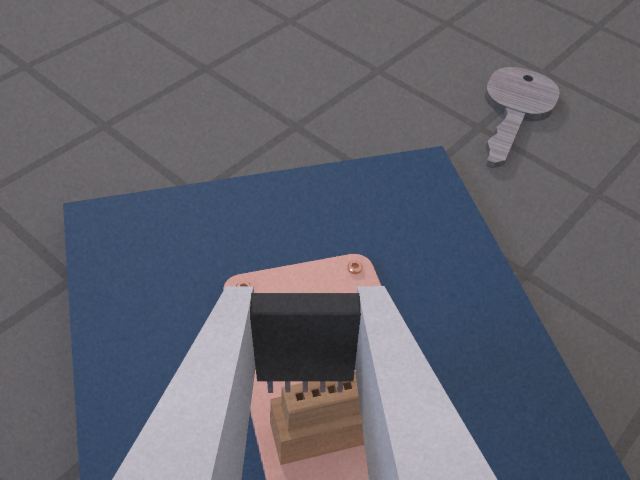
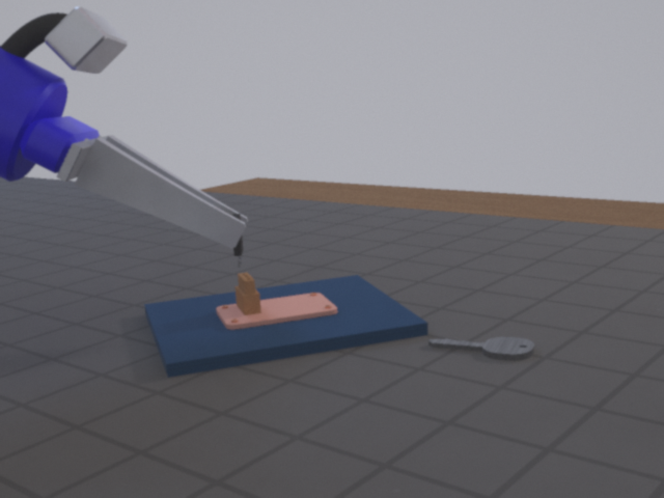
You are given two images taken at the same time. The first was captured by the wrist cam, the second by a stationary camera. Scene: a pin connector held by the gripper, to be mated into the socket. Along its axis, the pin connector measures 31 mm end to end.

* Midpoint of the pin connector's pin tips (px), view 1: (305, 390)
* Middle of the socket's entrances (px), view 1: (332, 389)
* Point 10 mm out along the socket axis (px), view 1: (335, 365)
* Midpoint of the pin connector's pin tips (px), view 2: (240, 265)
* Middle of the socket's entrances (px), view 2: (245, 276)
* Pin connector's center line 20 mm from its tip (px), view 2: (237, 233)
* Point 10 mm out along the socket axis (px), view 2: (244, 260)
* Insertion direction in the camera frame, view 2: [0.06, 0.97, 0.23]
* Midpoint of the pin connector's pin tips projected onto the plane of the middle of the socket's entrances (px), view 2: (240, 274)
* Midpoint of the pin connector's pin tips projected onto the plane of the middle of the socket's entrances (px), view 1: (304, 403)
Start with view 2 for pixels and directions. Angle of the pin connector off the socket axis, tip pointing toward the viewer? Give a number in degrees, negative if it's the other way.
+2
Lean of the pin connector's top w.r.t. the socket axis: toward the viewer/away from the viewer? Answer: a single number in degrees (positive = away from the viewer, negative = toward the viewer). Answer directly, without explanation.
+2
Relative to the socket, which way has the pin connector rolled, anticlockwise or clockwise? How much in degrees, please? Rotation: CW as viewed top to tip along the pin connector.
Clockwise, 15°
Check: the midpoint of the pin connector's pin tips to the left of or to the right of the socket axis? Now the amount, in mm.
Left, 3.1 mm
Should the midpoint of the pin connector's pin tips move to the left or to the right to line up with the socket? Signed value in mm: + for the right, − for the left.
+3.1
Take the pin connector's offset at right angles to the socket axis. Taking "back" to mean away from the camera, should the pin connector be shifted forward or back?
forward
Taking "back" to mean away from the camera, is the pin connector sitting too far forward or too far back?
too far back
